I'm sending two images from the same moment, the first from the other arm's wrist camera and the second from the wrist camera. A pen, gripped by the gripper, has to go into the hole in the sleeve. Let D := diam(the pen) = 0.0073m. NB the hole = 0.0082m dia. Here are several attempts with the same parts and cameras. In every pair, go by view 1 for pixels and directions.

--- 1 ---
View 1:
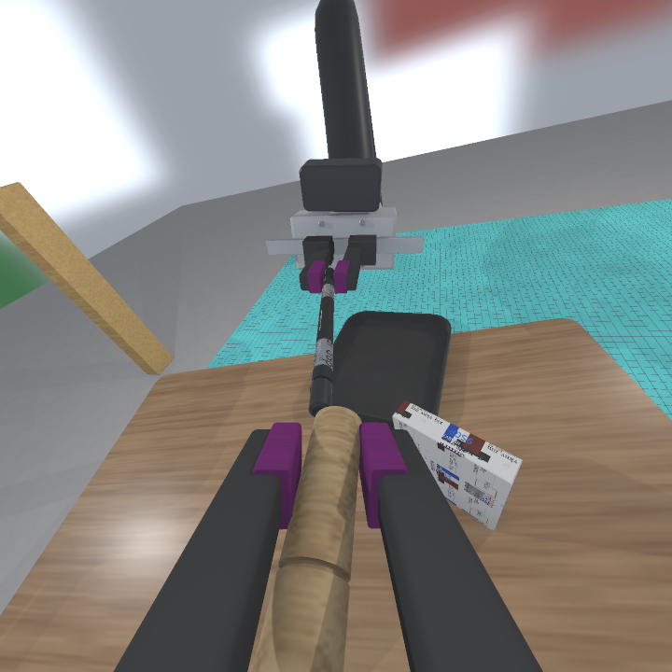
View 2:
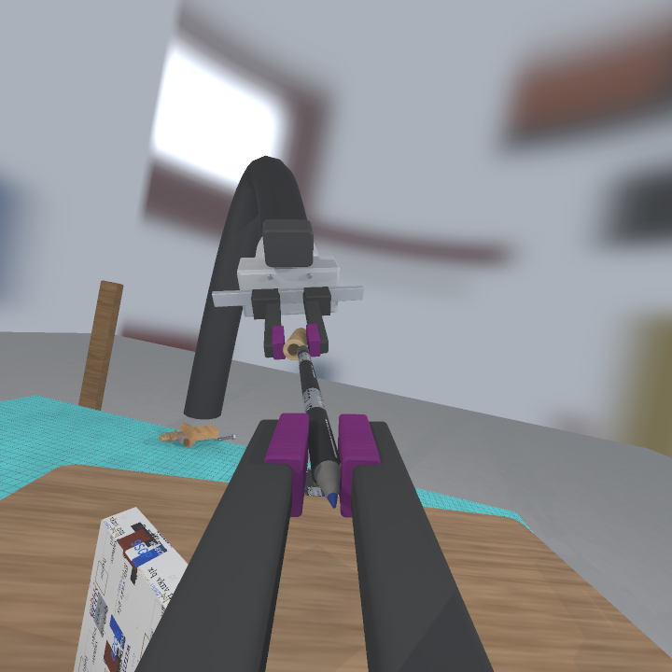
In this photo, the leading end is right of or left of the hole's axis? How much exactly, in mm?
6 mm left

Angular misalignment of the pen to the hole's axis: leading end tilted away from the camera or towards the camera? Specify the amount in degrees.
2° towards

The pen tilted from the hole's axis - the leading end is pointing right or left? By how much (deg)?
7° right
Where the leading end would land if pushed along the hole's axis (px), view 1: (318, 419)
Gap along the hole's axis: 3 mm

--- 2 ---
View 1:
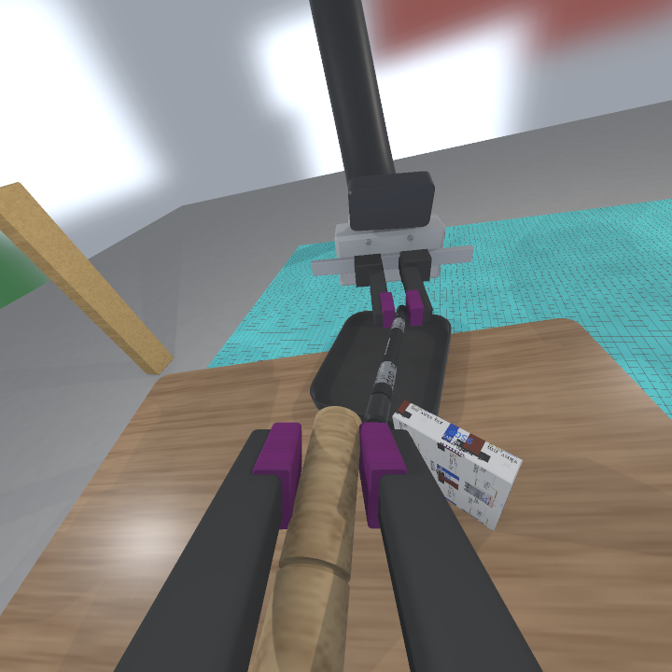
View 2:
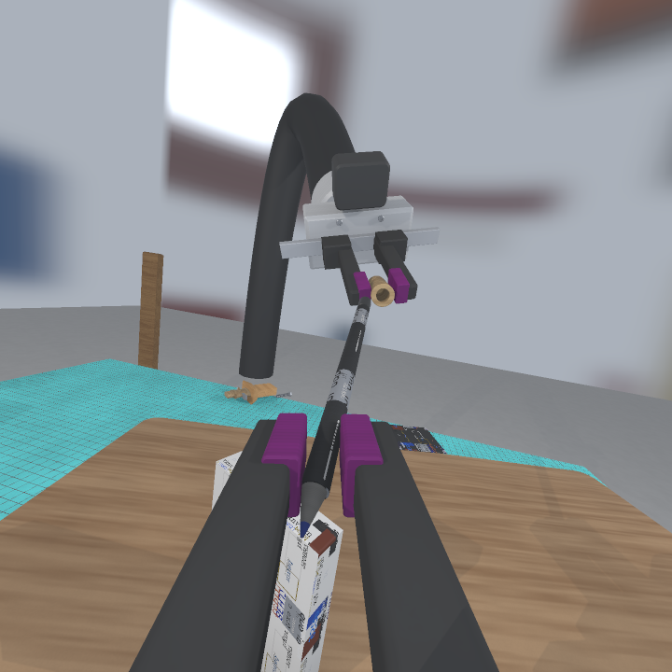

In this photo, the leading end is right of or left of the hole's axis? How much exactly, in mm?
11 mm right

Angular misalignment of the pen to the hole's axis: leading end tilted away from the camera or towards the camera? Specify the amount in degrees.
10° towards

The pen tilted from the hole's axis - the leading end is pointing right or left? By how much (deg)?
9° left
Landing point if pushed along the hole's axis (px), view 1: (374, 431)
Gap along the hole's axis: 2 mm
